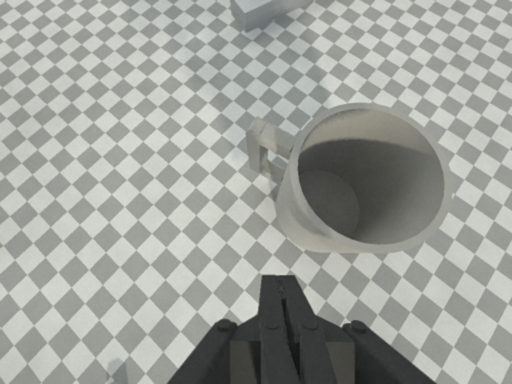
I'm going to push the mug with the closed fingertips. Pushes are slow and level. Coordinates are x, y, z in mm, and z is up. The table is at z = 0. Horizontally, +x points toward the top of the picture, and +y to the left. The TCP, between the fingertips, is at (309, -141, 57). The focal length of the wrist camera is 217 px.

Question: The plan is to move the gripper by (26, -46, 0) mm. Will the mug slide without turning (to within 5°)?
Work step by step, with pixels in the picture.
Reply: The push goes from (278, 291) to (360, 240).
In the picture, it goes mostly right.
The center of mass is at (324, 192). Projected to the push's height, it's at (334, 184).
The push's line passes below the center of mass.
Pushing right, below the center of mass, turns it counterclockwise.
Answer: No.

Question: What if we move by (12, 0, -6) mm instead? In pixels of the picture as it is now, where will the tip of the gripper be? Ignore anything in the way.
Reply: (276, 266)
